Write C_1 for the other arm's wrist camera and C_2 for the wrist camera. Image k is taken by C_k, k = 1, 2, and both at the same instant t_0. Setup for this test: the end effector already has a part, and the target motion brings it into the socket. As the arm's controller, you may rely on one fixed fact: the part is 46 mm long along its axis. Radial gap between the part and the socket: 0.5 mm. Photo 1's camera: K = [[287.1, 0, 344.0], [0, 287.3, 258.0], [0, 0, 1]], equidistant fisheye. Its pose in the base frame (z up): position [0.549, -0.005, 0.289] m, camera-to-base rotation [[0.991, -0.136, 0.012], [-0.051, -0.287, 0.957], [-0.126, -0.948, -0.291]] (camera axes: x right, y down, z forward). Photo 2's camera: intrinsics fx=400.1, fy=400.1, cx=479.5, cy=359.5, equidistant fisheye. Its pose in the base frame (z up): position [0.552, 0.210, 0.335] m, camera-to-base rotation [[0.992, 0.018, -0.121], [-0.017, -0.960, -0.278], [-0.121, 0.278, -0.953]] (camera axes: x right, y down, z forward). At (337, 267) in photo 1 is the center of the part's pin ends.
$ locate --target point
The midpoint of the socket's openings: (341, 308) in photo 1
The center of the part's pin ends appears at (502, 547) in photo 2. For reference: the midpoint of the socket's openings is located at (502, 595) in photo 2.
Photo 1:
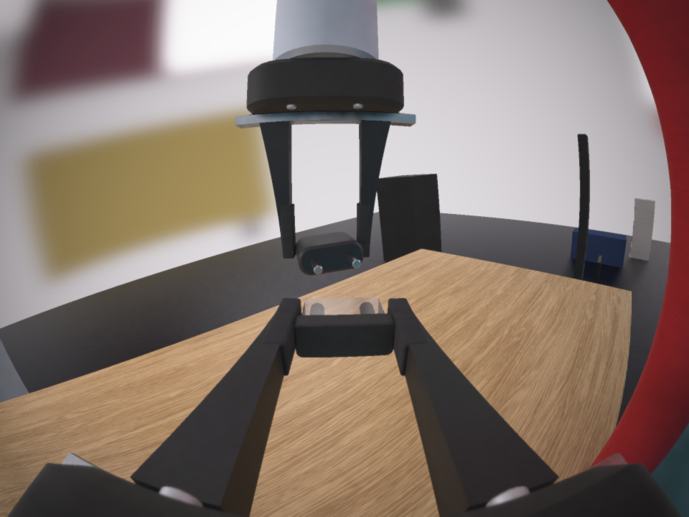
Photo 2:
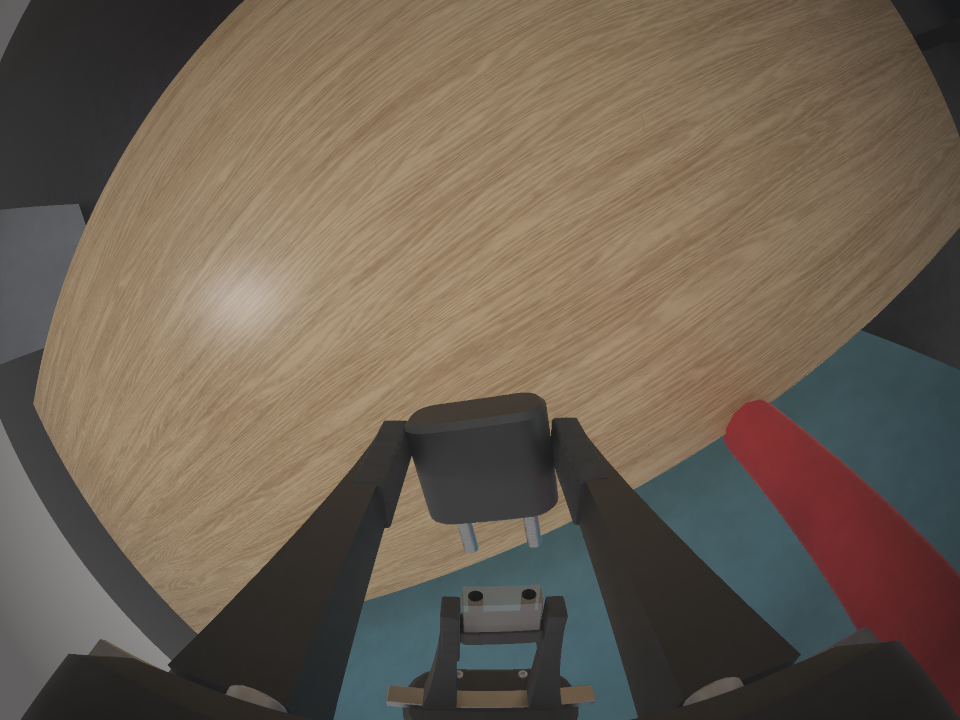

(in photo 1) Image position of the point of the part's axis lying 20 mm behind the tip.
(330, 256)

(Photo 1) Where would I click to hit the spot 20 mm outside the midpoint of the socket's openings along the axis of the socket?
(340, 289)

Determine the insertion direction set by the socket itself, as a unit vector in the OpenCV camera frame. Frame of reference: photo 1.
[0.05, 0.27, -0.96]

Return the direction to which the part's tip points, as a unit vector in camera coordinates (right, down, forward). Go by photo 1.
[0.22, 0.26, -0.94]

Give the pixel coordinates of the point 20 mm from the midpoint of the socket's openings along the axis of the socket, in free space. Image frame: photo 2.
(503, 556)

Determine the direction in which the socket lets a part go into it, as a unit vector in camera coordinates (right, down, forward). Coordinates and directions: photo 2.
[0.01, 0.96, 0.27]

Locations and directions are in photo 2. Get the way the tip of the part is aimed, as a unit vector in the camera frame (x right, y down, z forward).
[0.19, 0.95, 0.25]

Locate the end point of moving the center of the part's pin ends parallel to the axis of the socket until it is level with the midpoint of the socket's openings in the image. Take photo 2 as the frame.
(501, 610)

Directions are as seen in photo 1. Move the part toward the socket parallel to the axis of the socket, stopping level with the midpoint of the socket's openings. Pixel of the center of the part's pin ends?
(340, 291)

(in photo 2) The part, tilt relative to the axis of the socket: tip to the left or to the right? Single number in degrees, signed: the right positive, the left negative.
10

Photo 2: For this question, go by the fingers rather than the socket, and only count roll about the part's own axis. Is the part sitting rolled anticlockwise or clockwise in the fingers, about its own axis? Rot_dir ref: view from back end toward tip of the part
Clockwise

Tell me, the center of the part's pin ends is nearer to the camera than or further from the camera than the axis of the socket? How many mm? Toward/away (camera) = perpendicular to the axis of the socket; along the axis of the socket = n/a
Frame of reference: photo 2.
7.1 mm nearer
